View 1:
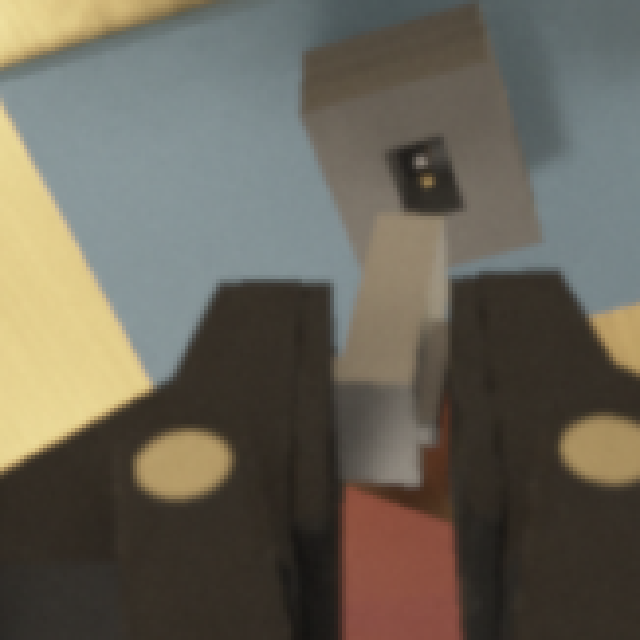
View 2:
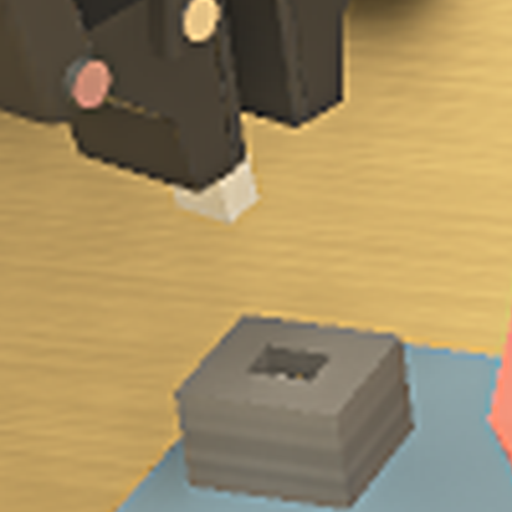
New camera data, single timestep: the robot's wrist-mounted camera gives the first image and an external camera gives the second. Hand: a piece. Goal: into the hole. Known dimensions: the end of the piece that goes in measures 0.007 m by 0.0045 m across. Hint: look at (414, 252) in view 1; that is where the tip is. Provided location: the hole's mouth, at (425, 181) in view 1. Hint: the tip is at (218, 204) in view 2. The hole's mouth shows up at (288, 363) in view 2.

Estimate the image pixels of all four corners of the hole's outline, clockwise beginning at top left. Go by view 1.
(382, 151), (441, 135), (466, 209), (408, 224)

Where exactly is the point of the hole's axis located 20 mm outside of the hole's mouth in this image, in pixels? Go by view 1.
(436, 329)

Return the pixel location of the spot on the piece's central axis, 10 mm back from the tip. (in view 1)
(393, 347)

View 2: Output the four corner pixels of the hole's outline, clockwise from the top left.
(266, 346), (332, 355), (311, 381), (244, 371)

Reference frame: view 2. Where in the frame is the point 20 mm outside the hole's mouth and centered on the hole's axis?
(264, 192)

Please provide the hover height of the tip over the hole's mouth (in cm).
1.79

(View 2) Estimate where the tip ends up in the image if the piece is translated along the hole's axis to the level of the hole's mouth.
(240, 356)

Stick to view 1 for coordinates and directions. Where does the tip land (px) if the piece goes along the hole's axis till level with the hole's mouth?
(406, 125)

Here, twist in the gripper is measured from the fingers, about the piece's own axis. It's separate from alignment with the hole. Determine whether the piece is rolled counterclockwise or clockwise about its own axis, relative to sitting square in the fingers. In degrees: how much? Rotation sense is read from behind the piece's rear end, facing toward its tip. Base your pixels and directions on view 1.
2° counterclockwise

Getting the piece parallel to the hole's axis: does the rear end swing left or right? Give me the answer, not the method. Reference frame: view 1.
Right

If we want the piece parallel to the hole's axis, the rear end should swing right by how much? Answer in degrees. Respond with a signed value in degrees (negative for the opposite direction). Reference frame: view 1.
10

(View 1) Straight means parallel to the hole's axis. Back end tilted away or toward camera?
away

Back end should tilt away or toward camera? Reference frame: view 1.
toward

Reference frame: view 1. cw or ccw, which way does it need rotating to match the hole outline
ccw

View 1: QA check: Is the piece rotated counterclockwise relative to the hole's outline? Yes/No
No

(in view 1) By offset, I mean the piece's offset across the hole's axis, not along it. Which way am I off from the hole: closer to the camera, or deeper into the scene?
Closer to the camera.

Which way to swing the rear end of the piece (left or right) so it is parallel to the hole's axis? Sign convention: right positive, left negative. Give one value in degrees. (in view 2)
5

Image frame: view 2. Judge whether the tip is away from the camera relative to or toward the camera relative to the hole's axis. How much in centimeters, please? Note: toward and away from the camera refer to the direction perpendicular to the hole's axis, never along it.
0.28 cm away

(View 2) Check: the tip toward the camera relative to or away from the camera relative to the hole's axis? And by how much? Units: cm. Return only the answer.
0.28 cm away
